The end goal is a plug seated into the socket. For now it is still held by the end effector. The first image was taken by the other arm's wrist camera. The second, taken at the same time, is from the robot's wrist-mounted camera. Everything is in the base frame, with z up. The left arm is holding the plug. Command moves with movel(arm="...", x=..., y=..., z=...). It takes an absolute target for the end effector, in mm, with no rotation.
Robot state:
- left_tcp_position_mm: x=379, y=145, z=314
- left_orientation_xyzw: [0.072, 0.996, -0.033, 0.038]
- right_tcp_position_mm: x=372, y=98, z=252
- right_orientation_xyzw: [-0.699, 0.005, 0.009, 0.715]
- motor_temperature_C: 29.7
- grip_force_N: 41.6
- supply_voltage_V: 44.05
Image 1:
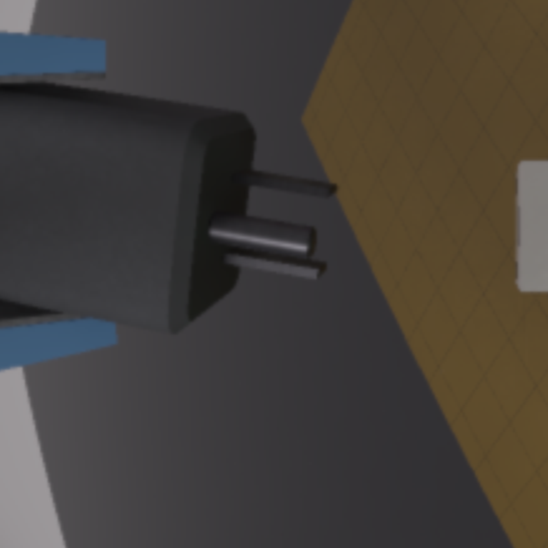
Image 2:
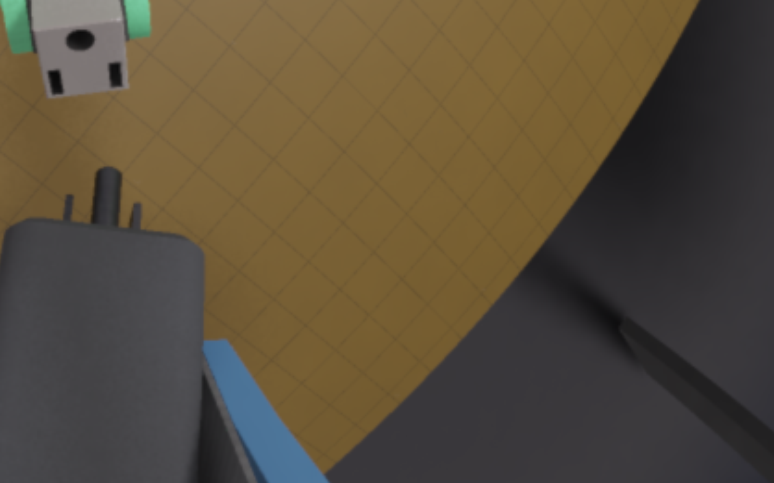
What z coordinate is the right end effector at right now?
252
